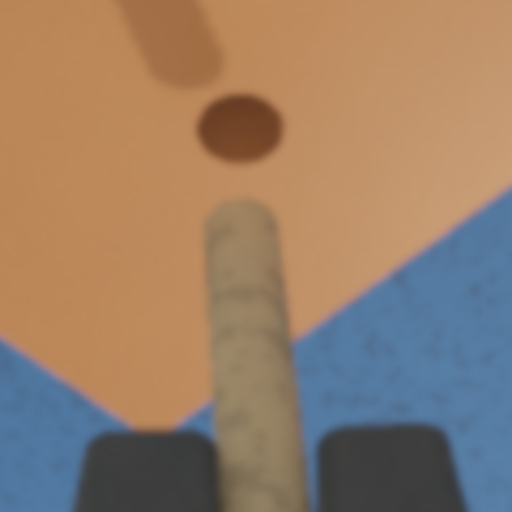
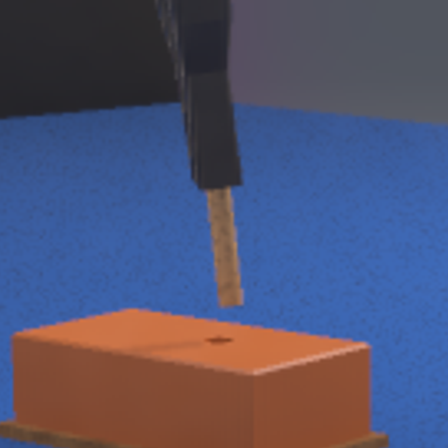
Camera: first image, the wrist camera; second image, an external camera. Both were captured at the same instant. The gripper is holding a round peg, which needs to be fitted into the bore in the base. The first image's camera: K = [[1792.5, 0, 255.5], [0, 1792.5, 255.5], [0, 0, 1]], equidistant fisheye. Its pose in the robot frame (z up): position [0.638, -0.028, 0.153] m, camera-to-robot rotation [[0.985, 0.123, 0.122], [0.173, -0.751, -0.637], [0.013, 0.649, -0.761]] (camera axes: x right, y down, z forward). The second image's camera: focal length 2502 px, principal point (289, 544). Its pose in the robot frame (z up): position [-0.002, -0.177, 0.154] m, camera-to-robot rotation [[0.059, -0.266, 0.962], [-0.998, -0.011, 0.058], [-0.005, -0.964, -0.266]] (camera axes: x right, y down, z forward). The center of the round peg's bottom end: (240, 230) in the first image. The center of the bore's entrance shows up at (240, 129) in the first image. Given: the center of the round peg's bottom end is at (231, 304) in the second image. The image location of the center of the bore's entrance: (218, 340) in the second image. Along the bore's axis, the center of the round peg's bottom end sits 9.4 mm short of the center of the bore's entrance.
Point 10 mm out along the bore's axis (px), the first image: (241, 201)
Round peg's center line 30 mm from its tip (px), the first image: (262, 470)
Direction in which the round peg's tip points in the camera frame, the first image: [-0.06, -0.57, 0.82]
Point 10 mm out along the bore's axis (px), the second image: (217, 302)
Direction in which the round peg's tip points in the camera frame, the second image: [0.10, 0.97, 0.23]
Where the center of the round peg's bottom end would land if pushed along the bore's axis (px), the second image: (231, 339)
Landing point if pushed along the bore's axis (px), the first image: (240, 161)

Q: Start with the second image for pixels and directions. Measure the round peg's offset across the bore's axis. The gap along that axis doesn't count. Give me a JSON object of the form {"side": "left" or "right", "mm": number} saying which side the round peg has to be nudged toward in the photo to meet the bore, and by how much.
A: {"side": "left", "mm": 3.5}

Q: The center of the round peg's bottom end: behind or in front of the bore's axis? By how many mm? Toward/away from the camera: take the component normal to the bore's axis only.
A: Behind, 0.2 mm

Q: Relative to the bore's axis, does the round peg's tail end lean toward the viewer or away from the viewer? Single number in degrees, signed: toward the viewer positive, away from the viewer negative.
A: -2

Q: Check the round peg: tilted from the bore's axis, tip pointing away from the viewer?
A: No

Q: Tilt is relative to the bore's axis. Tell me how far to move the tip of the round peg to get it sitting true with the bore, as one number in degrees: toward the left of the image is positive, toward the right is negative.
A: 6°

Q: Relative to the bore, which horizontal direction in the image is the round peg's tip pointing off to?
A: Right
